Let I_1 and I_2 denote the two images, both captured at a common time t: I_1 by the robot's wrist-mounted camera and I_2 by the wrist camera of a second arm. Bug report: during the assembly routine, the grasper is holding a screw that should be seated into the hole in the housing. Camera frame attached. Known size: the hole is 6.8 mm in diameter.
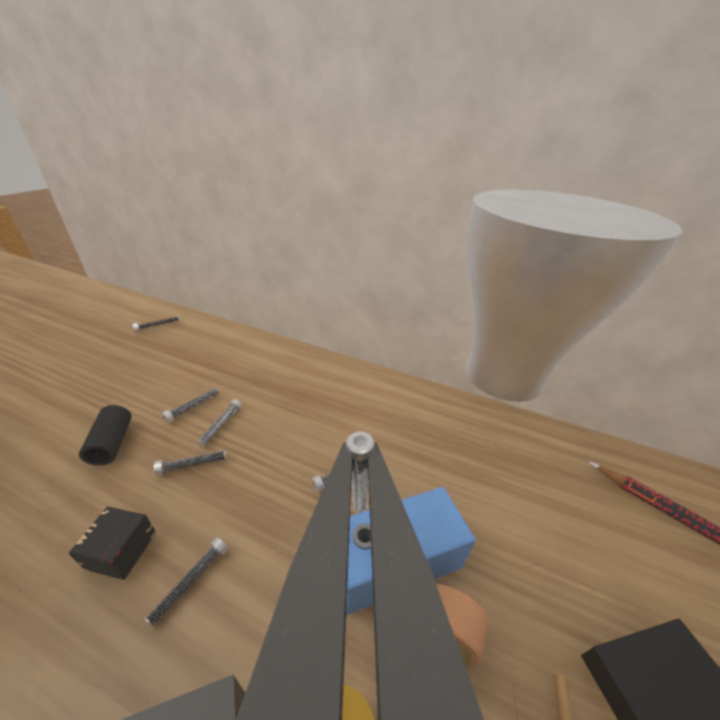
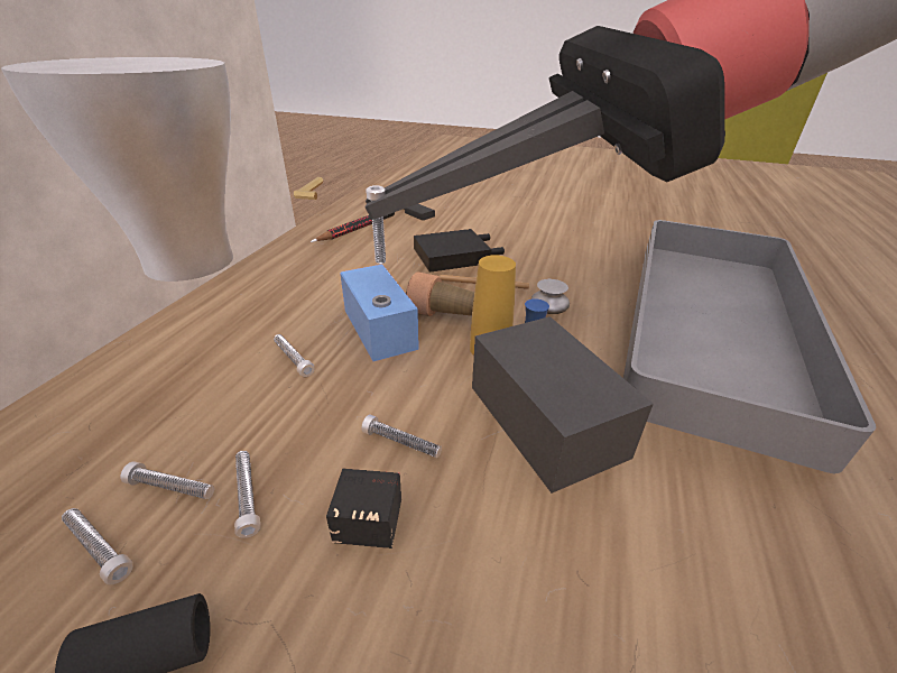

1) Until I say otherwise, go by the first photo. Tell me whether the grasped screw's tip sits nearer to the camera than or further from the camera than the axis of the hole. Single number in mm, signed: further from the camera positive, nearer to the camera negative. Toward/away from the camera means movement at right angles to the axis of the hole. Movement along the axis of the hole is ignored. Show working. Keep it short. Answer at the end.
The first photo: bottom at (360, 506), hole at (364, 534)
The second photo: bottom at (380, 261), hole at (381, 299)
Let g be the gap along the axis, d the offset away from the first photo's camera, and s the offset to the right in the first photo
s ≈ -3.3 mm
In the first photo it looks 9.9 mm out along the axis: 0.45 g + 0.89 d + 0.02 s = 9.9
In the second photo it looks 20.5 mm out along the axis: 0.86 g + 0.09 d + 0.5 s = 20.5
Solving: g = 26.0 mm, d = -1.9 mm
So: -1.9

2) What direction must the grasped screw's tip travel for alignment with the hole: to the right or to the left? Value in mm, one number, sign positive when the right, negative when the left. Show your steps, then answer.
Bottom at (360, 506), hole at (364, 534)
Gap along the axis ≈ 25.8 mm
Pushed straight in, it lands at (357, 537)
Its miss has a component of 7.4 px to the left
Scale that way ≈ 2.22 px/mm
Offset = 7.4 / 2.22 = 3.3 mm
So: 3.3

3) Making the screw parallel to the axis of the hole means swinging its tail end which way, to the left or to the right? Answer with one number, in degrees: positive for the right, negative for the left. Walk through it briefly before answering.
Bottom at (360, 506)
30 mm back along its center line: (360, 460)
If it were straight, that would be at (364, 459)
The difference has a component of 4.4 px to the left
At about 2.83 px/mm, that's 4.4 / 2.83 = 1.6 mm
Its tail end leans asin(1.6 / 30) = 3° that way, so its bottom points to the right
So: 3
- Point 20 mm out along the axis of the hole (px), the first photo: (367, 510)
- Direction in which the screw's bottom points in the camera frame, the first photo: [0.00, 0.80, 0.61]
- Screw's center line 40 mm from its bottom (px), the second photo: (375, 189)
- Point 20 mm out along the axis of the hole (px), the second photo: (378, 268)
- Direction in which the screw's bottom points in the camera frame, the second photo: [-0.03, 0.79, 0.62]
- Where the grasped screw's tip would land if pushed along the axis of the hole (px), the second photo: (383, 302)
